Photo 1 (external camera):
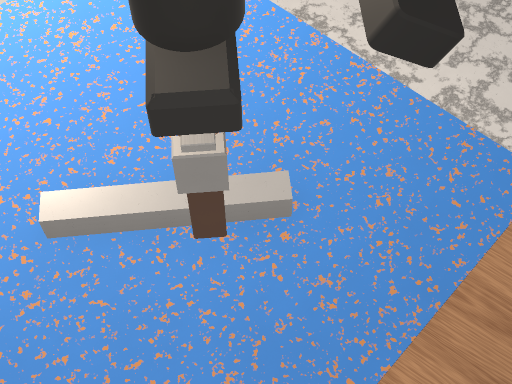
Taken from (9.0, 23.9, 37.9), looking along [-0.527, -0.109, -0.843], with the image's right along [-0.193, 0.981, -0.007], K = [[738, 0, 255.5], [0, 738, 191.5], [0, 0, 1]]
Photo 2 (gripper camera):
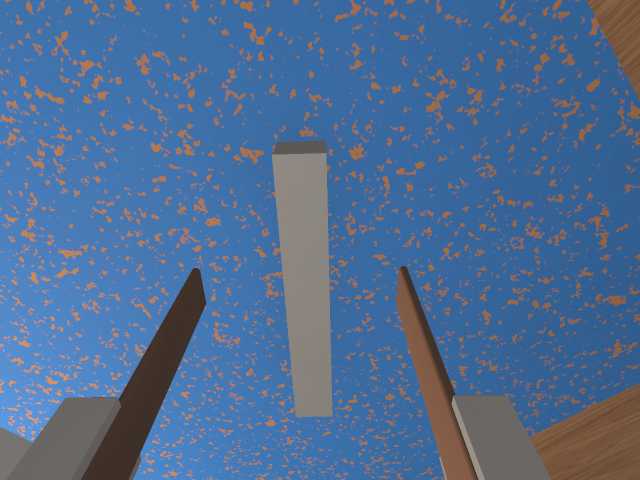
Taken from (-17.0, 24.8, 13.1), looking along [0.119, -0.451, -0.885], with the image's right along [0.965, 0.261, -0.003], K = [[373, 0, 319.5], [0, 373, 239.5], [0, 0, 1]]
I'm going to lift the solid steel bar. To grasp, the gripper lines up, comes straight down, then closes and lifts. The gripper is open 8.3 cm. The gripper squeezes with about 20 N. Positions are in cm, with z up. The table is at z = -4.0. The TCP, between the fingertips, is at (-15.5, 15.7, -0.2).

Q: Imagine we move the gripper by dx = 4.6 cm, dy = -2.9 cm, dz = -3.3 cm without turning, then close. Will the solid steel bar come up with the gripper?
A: No.

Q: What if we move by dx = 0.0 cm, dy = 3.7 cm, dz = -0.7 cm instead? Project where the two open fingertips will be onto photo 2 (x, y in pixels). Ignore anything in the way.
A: (219, 203) and (426, 201)

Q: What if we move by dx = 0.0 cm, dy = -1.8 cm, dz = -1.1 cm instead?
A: (205, 303) and (379, 301)
